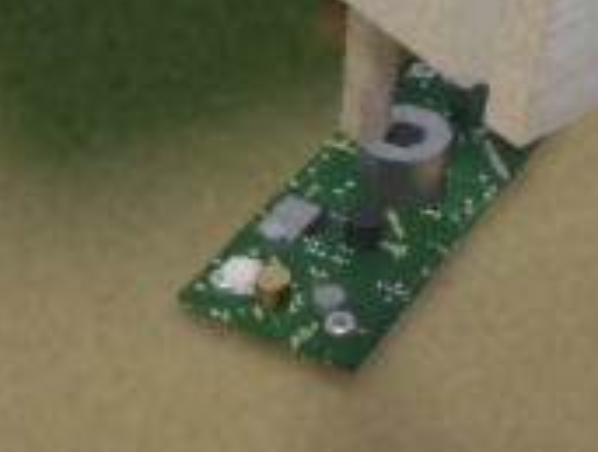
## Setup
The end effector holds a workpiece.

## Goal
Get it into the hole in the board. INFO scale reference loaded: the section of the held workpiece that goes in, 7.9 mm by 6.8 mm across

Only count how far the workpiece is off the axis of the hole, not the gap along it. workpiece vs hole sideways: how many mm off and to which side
6 mm, left

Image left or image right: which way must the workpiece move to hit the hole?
Image right

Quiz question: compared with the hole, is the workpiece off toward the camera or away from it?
Toward it

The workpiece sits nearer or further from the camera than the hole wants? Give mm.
Nearer, 15 mm.

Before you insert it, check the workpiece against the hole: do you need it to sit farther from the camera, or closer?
Farther
